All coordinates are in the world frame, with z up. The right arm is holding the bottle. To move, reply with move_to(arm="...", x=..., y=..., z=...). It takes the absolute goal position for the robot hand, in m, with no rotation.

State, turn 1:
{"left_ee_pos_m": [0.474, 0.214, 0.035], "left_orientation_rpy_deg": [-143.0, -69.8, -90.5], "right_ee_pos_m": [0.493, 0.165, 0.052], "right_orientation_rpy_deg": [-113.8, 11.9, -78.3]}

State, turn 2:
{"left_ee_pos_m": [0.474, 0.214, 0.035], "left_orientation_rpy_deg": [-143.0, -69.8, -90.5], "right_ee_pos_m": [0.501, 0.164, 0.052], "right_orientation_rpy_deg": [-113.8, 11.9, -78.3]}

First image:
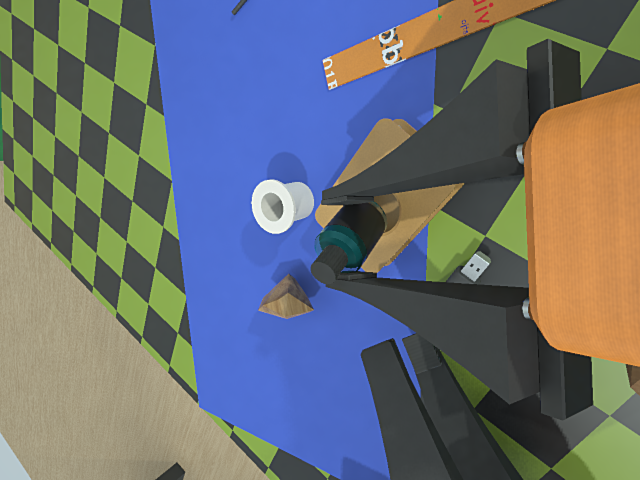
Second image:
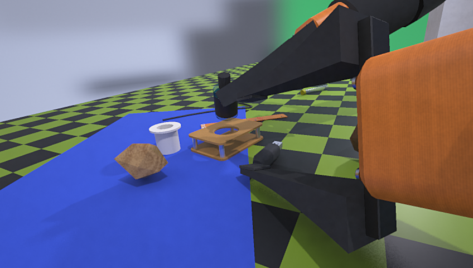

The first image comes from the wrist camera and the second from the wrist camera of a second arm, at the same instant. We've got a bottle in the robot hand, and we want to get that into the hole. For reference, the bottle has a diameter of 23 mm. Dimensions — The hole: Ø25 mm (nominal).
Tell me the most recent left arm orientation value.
[-143.0, -69.8, -90.5]

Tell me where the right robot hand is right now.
[0.501, 0.164, 0.052]

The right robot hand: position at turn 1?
[0.493, 0.165, 0.052]

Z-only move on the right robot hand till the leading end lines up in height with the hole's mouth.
move_to(arm="right", x=0.501, y=0.164, z=0.036)
